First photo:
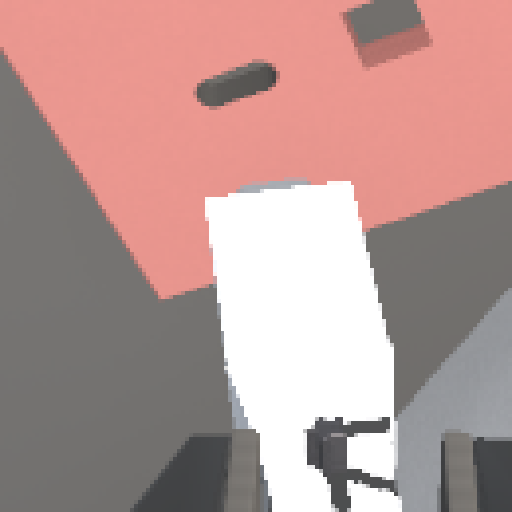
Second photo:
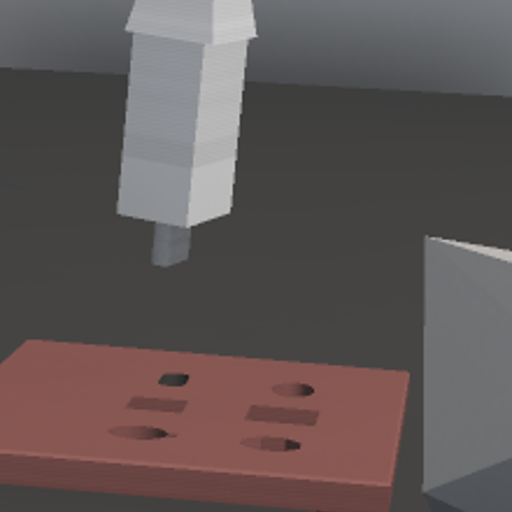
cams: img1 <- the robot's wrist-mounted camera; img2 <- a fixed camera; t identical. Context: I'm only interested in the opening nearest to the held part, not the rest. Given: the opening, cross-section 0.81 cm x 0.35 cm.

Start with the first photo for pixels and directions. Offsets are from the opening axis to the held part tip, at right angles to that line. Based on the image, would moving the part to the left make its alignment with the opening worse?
No
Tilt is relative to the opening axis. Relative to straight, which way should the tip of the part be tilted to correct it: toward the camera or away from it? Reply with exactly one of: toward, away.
toward
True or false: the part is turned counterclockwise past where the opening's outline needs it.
False
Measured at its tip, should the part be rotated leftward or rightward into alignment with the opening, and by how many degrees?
Rightward, 3°
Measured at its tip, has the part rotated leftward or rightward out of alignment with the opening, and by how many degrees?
Leftward, 3°
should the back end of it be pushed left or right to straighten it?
left
